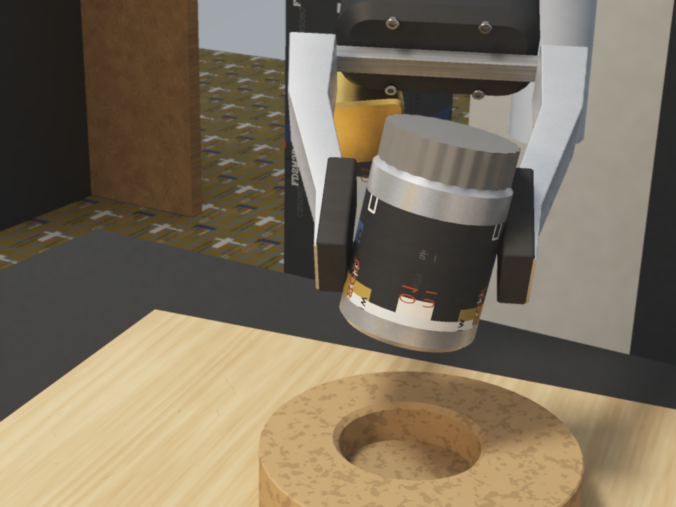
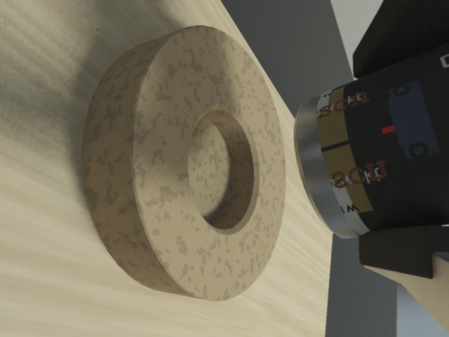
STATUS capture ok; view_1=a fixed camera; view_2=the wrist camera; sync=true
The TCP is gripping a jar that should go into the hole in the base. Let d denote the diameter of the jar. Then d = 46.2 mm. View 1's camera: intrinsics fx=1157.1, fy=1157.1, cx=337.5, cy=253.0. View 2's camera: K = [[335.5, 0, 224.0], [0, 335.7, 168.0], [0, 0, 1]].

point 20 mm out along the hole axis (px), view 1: [412, 386]
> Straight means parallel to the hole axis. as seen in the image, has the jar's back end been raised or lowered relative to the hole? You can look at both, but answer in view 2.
it's been raised.
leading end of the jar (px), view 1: [405, 325]
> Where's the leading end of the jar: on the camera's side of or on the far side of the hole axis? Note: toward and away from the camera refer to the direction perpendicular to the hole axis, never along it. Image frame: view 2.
camera's side
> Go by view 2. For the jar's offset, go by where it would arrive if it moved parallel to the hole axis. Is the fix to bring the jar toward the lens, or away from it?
Away from the lens, 5 mm.
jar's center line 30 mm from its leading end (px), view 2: [426, 141]
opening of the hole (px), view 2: [229, 169]
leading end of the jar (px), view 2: [324, 168]
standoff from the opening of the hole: 40 mm
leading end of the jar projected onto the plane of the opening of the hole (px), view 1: [400, 431]
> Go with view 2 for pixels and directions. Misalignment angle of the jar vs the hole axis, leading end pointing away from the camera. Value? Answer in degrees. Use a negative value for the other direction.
2
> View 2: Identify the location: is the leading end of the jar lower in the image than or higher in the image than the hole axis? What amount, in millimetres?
lower, 2 mm
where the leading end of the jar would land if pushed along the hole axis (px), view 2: [222, 175]
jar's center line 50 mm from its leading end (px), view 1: [440, 183]
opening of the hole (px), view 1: [409, 438]
